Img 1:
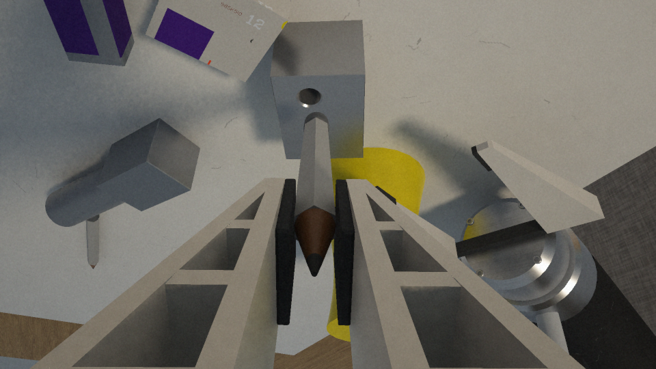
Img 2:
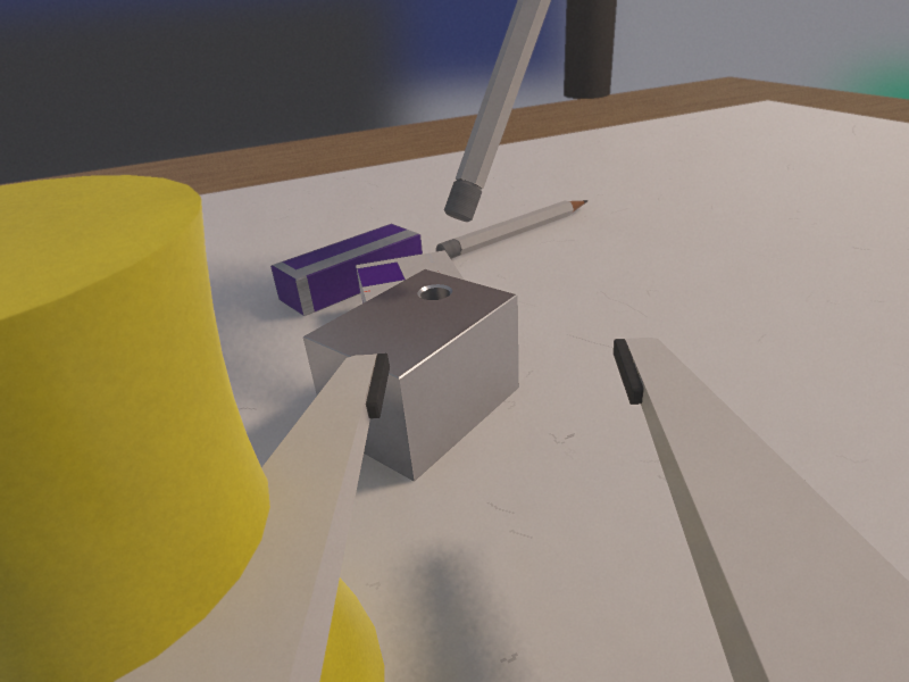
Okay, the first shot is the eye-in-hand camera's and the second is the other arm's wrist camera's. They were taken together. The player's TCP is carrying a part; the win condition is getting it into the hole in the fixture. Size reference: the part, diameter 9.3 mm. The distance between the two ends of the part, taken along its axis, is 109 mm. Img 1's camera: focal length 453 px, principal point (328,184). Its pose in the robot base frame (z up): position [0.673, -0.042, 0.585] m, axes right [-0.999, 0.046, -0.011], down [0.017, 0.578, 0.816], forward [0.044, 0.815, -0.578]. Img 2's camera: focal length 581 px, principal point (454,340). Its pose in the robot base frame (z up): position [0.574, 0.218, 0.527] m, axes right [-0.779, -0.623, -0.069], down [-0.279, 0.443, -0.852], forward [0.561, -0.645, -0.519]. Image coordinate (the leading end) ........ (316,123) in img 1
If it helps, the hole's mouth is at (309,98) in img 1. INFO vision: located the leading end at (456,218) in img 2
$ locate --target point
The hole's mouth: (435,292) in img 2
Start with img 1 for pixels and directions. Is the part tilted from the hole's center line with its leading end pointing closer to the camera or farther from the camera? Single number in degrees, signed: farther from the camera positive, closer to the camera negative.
35
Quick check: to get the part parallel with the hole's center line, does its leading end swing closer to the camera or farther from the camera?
closer
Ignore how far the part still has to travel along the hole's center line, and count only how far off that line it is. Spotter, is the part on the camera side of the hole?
Yes
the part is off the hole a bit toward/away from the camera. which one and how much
toward, 8.9 mm
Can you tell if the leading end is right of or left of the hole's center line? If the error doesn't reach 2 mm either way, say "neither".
right
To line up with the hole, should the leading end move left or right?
left
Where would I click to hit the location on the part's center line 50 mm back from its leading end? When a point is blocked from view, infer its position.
(315,162)
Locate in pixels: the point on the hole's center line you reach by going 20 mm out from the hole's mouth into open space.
(307,133)
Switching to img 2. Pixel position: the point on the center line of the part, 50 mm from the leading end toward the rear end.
(513,58)
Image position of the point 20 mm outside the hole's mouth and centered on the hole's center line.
(429,233)
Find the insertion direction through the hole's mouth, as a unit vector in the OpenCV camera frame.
[0.07, 0.85, 0.52]
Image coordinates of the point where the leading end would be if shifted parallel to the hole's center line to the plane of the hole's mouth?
(461,284)
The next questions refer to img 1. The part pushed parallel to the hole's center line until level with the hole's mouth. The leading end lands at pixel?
(317,82)
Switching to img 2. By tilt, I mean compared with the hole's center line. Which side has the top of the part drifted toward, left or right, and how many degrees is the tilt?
Right, 25°
